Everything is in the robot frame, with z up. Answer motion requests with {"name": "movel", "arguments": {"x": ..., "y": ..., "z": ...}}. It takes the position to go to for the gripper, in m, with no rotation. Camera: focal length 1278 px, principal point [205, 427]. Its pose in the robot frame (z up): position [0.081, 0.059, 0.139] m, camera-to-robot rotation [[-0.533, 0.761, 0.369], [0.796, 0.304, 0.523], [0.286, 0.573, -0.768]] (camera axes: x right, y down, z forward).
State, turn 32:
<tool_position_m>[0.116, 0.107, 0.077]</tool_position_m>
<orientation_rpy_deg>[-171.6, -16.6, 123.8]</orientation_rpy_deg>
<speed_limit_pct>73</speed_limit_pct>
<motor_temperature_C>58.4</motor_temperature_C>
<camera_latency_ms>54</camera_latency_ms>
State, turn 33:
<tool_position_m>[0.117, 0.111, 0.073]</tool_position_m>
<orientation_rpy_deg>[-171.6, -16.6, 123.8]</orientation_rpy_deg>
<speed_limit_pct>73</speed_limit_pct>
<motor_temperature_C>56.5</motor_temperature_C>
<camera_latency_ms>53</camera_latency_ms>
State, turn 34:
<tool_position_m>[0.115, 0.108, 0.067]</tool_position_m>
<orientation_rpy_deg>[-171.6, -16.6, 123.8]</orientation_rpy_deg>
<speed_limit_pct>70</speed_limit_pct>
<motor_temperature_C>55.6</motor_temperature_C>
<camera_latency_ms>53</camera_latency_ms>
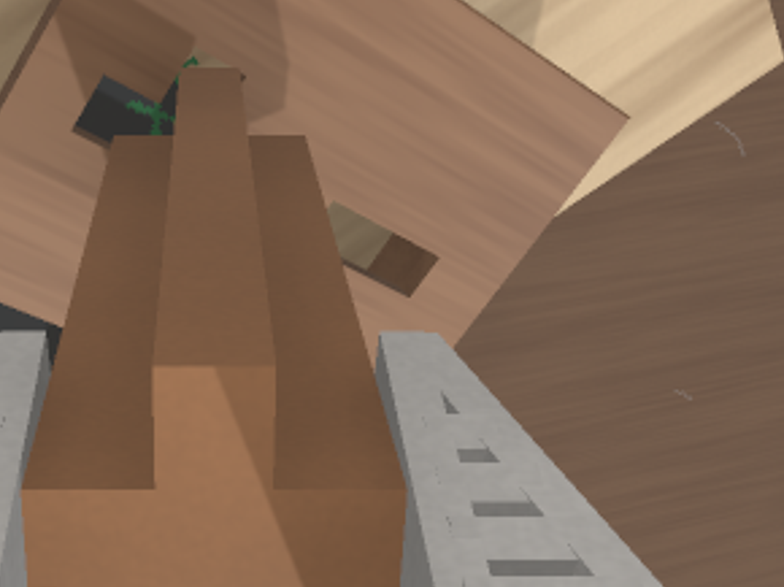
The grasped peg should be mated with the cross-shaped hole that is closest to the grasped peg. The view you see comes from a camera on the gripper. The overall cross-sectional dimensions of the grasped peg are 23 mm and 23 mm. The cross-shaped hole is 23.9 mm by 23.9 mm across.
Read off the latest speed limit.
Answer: 70%
